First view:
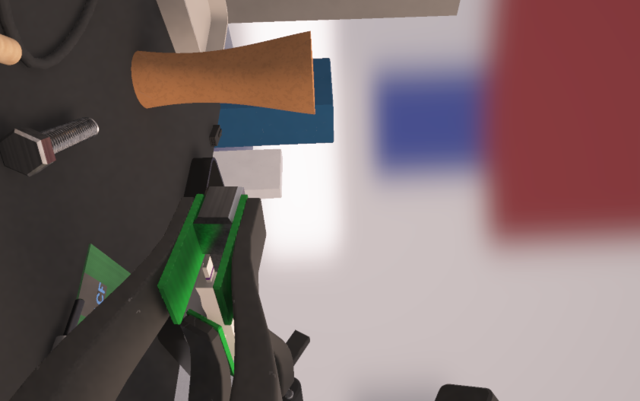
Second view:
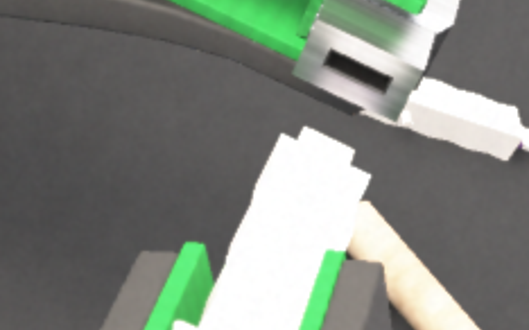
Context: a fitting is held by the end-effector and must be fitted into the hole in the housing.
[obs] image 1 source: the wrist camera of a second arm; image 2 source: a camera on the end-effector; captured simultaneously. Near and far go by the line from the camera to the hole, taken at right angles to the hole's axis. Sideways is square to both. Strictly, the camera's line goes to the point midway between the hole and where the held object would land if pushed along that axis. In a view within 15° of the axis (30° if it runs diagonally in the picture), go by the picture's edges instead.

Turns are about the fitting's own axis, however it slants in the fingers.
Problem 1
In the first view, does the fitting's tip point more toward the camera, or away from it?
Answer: toward
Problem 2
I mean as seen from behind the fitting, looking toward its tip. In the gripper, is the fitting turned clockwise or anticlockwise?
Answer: clockwise
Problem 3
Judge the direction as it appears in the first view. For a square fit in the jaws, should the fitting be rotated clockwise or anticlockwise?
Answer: clockwise
